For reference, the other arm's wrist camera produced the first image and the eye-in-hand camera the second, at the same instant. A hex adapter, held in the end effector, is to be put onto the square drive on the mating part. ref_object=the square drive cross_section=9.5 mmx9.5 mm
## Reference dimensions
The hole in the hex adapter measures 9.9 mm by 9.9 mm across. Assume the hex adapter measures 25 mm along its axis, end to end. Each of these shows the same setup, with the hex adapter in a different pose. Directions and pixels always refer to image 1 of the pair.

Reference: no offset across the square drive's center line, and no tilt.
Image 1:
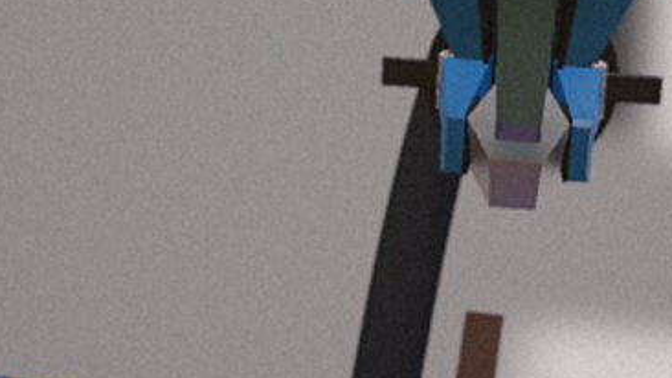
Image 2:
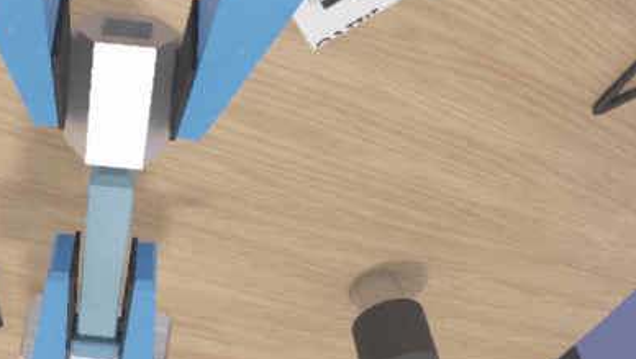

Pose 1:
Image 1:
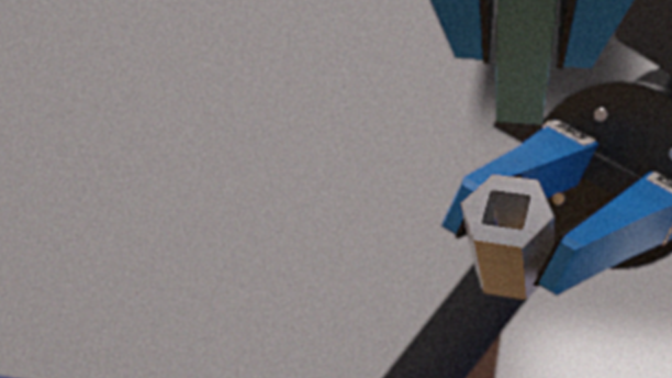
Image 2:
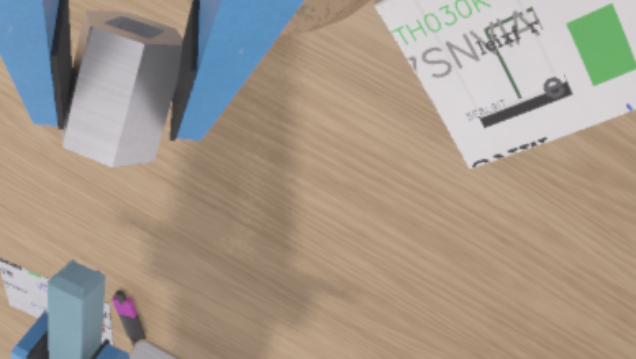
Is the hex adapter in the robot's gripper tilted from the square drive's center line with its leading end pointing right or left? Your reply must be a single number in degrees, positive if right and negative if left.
-6
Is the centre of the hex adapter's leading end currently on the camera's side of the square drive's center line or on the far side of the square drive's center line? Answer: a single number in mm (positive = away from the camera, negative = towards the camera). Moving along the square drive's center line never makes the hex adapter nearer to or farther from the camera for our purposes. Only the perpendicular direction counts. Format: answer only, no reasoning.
-12
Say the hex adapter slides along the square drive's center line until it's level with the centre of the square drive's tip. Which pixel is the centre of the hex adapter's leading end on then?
[509, 157]

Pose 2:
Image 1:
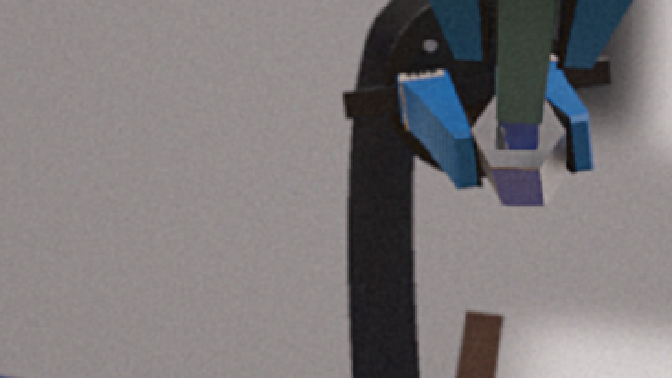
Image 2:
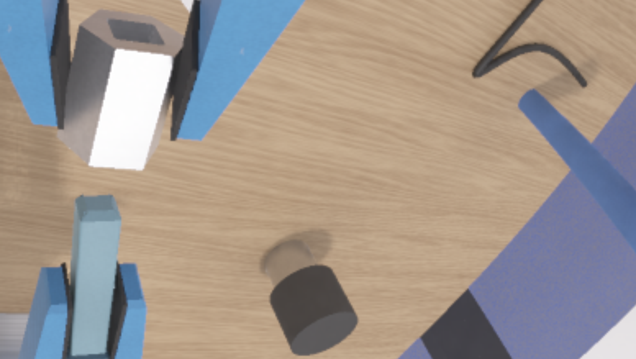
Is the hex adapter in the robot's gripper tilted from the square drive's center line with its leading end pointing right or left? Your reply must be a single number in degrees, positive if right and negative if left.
-7
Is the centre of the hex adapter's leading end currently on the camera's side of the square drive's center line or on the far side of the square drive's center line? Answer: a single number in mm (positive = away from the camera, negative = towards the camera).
5
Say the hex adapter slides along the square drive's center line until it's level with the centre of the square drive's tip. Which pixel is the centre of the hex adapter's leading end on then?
[520, 87]

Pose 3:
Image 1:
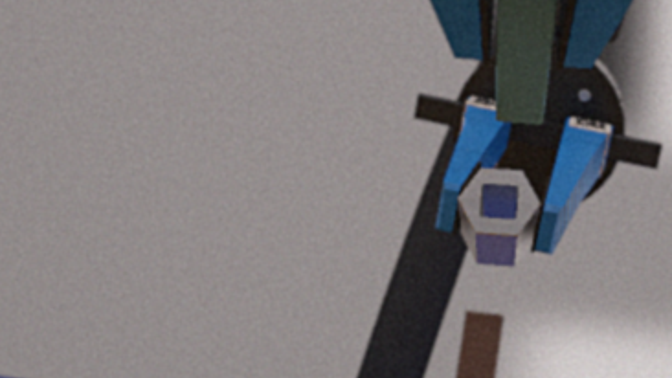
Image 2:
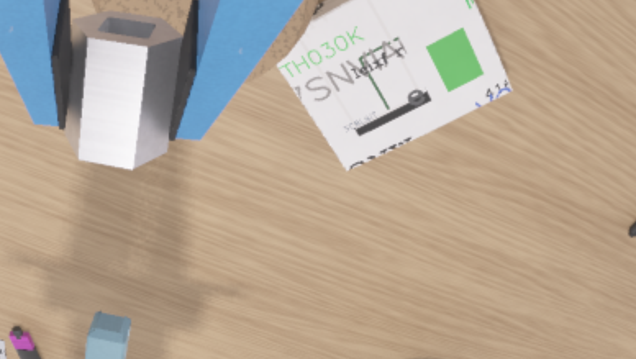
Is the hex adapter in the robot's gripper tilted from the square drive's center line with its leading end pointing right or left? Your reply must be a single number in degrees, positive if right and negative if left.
0
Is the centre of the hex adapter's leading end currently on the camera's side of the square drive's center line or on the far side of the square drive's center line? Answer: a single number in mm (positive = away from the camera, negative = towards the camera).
0
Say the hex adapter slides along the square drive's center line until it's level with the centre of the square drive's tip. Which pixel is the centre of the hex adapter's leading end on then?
[502, 105]
